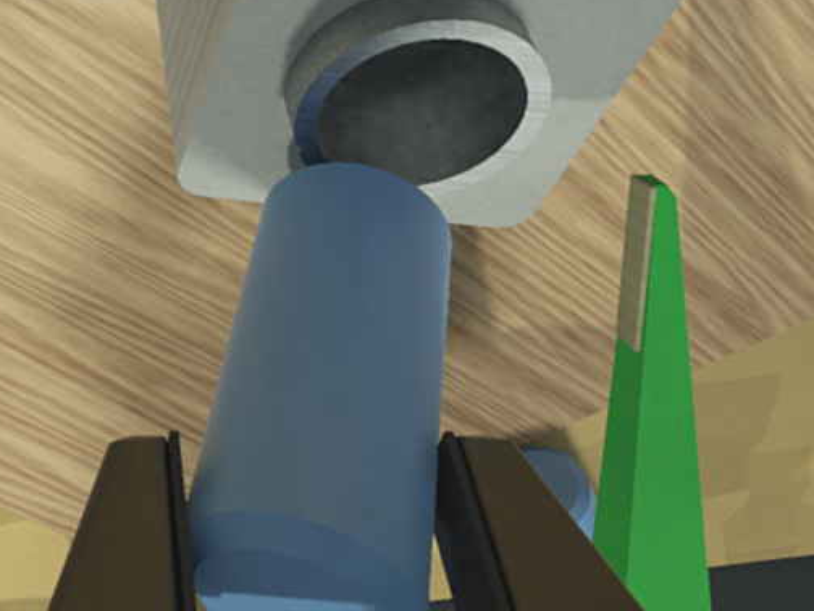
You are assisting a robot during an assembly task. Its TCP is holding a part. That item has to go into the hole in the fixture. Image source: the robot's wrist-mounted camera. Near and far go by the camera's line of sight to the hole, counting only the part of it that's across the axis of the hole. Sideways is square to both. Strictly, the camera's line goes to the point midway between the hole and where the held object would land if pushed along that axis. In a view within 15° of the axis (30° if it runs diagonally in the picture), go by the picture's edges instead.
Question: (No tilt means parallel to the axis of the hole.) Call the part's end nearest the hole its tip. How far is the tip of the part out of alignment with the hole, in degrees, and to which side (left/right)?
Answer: 17 degrees, right
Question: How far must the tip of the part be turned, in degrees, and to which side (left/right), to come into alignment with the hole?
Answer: 17 degrees, left
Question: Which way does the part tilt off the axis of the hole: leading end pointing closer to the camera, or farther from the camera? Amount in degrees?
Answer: farther, 10 degrees
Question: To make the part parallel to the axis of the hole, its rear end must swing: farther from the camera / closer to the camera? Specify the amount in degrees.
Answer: farther, 10 degrees
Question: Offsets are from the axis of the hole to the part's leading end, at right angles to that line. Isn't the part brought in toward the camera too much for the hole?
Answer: No
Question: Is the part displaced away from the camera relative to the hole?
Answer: Yes
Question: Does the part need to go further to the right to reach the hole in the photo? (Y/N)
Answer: Y
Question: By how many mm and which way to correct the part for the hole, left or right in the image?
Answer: 9.8 mm right
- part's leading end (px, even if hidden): (355, 218)
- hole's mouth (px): (420, 117)
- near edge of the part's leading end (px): (339, 164)
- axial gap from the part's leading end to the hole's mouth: 2.8 mm
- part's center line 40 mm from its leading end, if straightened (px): (464, 599)
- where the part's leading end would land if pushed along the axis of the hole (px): (349, 199)
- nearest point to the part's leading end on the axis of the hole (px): (427, 136)
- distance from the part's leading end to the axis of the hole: 13.9 mm
